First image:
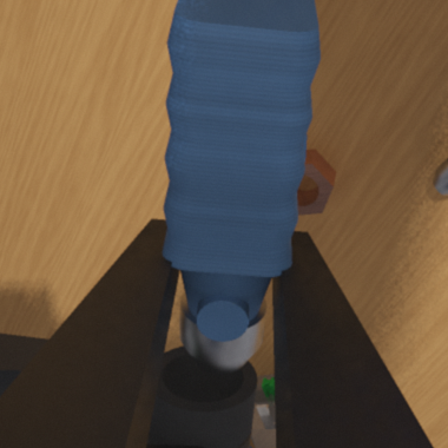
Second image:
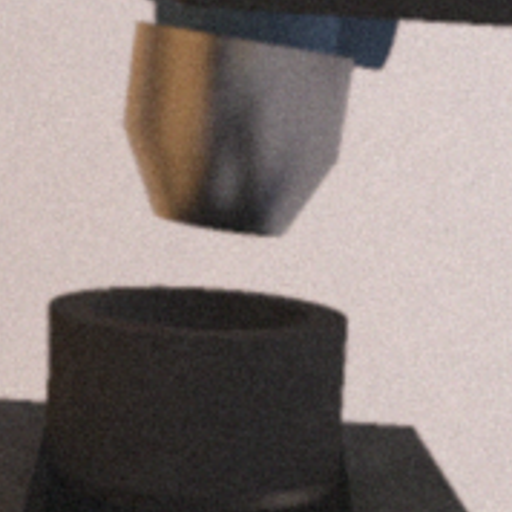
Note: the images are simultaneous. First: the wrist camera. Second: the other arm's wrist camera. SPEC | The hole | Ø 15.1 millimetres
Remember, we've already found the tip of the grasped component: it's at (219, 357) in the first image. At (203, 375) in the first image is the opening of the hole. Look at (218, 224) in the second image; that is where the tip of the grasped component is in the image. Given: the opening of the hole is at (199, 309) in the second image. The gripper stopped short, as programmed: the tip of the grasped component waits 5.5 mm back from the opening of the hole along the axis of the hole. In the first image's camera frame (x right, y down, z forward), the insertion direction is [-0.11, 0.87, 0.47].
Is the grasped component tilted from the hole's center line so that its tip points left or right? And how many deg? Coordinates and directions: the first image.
0°

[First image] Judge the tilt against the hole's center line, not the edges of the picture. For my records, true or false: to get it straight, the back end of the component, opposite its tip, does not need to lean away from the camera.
False

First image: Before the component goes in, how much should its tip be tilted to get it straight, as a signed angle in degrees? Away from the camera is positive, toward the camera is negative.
-6°

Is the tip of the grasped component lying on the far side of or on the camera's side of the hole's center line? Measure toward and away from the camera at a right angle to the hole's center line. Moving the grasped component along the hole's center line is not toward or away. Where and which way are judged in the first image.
camera's side

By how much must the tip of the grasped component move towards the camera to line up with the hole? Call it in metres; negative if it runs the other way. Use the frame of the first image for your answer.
-0.001
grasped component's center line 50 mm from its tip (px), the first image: (240, 98)
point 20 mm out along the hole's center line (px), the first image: (209, 283)
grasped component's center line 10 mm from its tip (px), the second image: (240, 75)
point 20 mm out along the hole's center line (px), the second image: (212, 2)
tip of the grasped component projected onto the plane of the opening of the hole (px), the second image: (215, 303)
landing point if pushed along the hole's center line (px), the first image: (217, 381)
